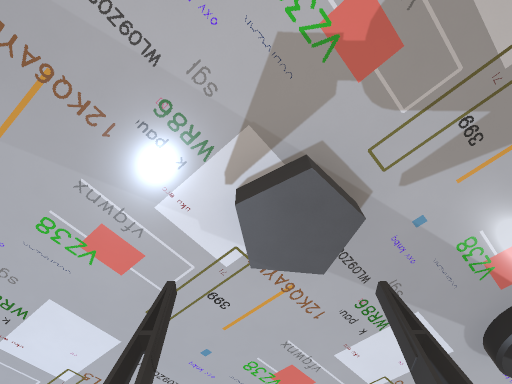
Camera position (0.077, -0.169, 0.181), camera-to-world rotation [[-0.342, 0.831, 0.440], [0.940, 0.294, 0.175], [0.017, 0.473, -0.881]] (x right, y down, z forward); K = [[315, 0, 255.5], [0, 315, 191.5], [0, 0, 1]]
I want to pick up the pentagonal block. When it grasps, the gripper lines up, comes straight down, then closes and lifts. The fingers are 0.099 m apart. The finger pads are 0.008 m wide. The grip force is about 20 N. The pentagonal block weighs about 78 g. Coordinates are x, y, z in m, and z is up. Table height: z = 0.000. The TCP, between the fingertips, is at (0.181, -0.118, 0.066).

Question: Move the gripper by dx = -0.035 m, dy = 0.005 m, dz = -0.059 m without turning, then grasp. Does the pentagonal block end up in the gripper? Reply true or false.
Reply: false

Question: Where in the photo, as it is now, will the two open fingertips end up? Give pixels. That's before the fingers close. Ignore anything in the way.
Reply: (217, 177) and (378, 178)

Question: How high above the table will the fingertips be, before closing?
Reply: 0.007 m

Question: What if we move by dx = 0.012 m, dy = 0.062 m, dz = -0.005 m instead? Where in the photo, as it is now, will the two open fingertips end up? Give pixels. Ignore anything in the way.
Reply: (283, 323) and (458, 322)

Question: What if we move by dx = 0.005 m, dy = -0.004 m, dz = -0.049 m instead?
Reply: (184, 234) and (340, 234)

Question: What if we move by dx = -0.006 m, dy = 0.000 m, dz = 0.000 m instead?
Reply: (179, 278) and (382, 278)
